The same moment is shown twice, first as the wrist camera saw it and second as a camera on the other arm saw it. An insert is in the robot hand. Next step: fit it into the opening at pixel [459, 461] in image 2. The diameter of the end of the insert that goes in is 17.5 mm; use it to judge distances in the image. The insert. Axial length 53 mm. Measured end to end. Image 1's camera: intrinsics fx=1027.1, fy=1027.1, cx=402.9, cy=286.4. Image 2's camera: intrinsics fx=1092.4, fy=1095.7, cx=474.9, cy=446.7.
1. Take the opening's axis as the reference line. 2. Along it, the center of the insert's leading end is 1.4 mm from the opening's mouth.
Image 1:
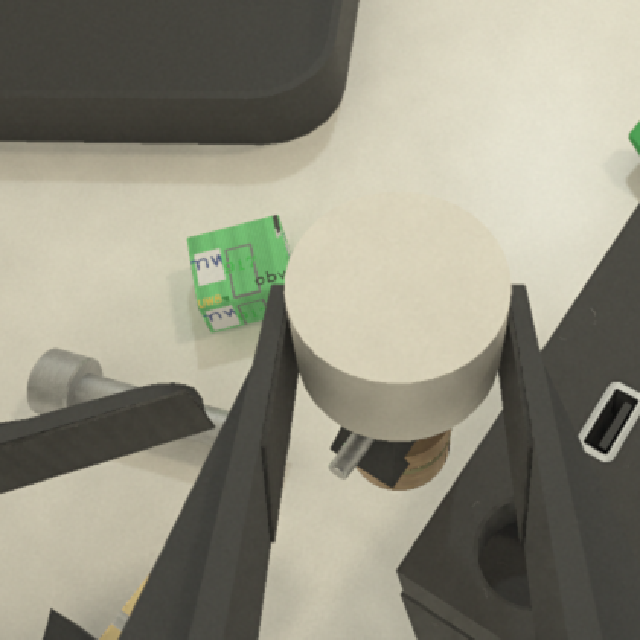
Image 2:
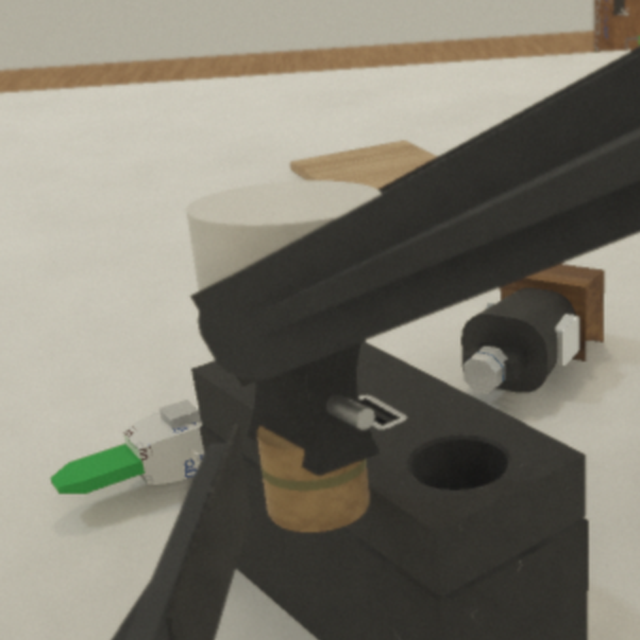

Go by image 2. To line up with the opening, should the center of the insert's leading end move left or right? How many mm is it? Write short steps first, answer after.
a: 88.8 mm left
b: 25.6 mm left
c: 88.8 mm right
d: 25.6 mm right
Tip at (319, 508), opening at (459, 461)
Gap along the axis ≈ 1.4 mm
Pushed straight in, it lands at (320, 514)
Its miss has a component of 143.2 px left
Scale that way ≈ 5.6 px/mm
Offset = 143.2 / 5.6 = 25.6 mm
So: d
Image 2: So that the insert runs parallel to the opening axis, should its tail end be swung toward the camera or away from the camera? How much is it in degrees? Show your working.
Tip at (319, 508)
50 mm back along its center line: (287, 219)
If it were straight, that would be at (280, 228)
The difference has a component of 10.1 px away from the camera
At about 2.18 px/mm, that's 10.1 / 2.18 = 4.6 mm
Its tail end leans asin(4.6 / 50) = 5° that way, so its tip points toward the camera
So: toward, 5°
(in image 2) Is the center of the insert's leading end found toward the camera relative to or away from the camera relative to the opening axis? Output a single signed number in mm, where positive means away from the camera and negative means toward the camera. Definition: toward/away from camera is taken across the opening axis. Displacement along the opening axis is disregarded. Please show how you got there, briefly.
Image 2: tip at (319, 508), opening at (459, 461)
Image 1: tip at (399, 444), opening at (532, 550)
Let g be the gap along the axis, d the offset away from image 2's camera, and s the offset to the right in image 2
s ≈ -25.6 mm
In image 2 it looks -6.6 mm out along the axis: 0.85 g + 0.52 d + 0.04 s = -6.6
In image 1 it looks -24.0 mm across the axis (right is positive): 0.87 d + 0.48 s = -24.0
Solving: g = 1.7 mm, d = -13.5 mm
So: -13.5
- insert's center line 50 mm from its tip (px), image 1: (398, 293)
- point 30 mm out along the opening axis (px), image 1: (536, 487)
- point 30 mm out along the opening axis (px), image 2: (450, 311)
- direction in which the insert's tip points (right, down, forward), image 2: [0.04, 0.90, 0.43]
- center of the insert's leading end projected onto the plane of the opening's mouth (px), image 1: (400, 447)
